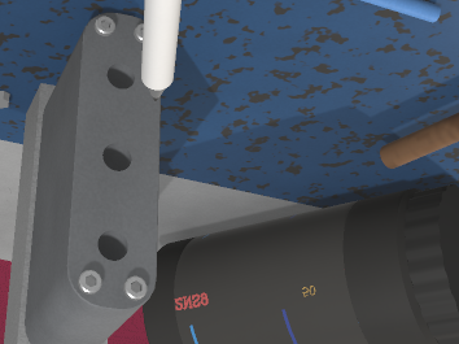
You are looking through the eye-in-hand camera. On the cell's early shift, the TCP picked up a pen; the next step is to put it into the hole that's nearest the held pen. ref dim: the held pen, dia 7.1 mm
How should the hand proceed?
Swing the pen's tail end 16° right, pivoting on its leading end. Move the pen 0.6 mm down in the image. Then push it straight in.
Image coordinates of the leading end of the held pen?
(155, 99)
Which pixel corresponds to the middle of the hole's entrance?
(117, 157)
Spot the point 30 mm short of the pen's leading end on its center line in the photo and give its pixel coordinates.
(160, 31)
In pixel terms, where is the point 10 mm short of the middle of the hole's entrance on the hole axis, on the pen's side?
(128, 140)
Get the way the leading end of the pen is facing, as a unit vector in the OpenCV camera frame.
[-0.01, 0.51, 0.86]
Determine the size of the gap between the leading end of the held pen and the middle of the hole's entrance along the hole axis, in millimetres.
31.5 mm
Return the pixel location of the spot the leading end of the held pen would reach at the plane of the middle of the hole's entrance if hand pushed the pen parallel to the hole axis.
(117, 155)
